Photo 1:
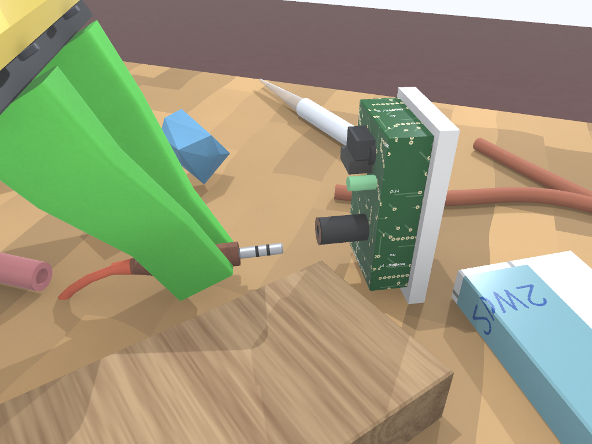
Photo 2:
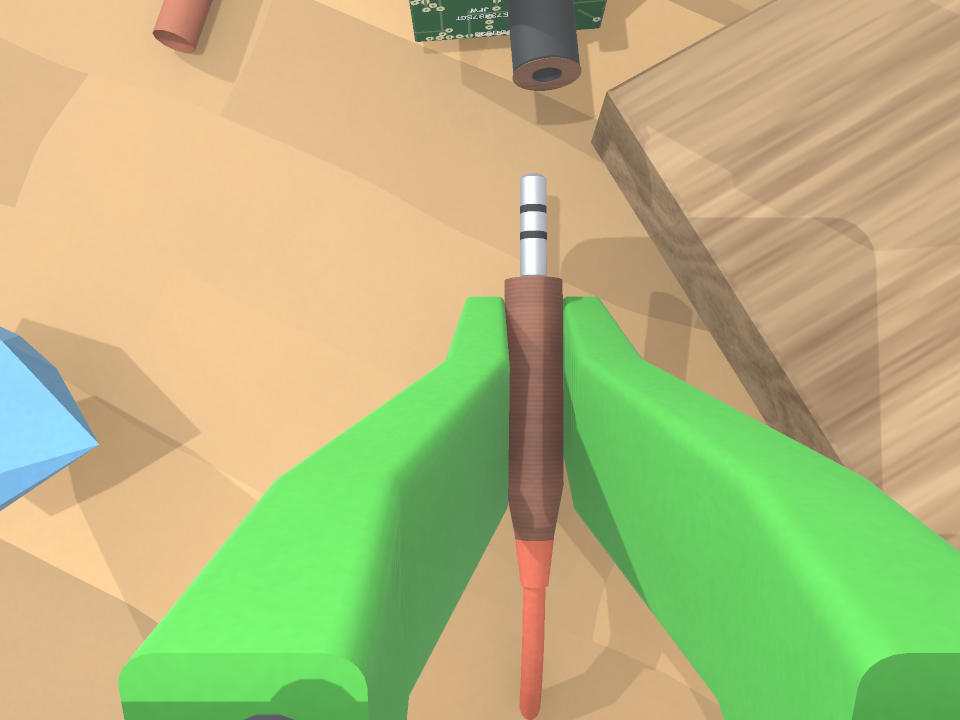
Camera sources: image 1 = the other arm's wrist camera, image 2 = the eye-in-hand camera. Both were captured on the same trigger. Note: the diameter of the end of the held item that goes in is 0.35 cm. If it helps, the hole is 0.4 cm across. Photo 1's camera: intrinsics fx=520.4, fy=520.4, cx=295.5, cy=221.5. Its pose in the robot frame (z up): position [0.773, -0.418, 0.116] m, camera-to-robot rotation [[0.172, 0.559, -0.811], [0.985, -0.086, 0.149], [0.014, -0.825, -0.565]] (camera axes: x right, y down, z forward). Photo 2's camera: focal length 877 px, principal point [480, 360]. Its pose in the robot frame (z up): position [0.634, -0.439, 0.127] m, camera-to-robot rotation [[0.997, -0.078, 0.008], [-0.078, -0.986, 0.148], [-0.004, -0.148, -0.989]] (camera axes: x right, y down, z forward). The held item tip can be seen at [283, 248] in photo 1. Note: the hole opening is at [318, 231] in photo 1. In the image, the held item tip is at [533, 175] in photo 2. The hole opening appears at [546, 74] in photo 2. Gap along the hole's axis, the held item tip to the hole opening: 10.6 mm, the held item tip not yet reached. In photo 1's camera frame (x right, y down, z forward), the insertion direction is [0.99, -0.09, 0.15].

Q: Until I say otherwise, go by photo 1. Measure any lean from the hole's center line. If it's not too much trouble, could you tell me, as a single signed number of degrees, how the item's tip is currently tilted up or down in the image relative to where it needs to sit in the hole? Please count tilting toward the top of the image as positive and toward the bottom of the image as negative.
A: +2°
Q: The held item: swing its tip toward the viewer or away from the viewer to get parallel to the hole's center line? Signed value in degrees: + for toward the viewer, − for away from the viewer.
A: -7
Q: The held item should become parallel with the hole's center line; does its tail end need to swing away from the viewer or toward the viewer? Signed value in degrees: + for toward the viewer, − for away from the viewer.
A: 7
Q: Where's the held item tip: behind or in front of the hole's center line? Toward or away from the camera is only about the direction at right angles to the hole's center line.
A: Behind
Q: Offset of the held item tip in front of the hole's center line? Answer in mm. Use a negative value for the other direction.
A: -6.0
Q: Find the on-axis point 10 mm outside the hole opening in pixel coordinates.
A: [285, 234]
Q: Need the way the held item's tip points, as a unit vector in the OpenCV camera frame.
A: [0.99, -0.12, 0.03]
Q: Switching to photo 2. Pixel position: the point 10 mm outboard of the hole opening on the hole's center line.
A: [554, 149]
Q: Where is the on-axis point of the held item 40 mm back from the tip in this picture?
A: [534, 479]
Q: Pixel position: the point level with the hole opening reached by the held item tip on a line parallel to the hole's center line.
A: [526, 100]
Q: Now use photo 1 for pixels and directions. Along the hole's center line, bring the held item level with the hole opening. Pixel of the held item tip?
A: [315, 245]
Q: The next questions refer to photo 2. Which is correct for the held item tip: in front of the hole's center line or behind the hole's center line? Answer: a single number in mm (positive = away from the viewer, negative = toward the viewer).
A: 6.7
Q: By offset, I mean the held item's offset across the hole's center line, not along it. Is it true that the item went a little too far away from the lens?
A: Yes
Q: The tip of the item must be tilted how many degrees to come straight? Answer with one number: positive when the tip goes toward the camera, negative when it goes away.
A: -5°
